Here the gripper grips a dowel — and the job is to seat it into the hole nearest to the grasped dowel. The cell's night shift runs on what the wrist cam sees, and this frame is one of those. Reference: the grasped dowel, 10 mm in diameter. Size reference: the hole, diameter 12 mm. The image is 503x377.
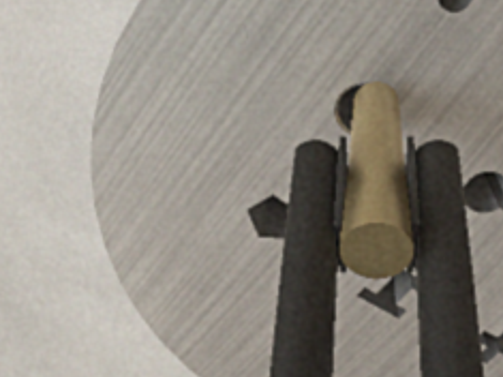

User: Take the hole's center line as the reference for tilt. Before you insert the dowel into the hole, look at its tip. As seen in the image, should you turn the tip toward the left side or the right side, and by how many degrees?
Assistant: The left side, 2 degrees
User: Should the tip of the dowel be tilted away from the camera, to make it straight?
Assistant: Yes
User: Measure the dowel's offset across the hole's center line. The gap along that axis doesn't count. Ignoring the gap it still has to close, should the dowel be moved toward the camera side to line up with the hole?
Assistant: No
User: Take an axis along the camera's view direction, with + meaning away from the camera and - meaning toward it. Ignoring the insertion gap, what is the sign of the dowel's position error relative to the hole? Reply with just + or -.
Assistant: -
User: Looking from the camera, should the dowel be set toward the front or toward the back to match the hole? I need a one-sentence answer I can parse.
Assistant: It should be set toward the back.
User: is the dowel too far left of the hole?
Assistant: no
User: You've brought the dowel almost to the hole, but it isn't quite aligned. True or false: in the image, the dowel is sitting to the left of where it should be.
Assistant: False
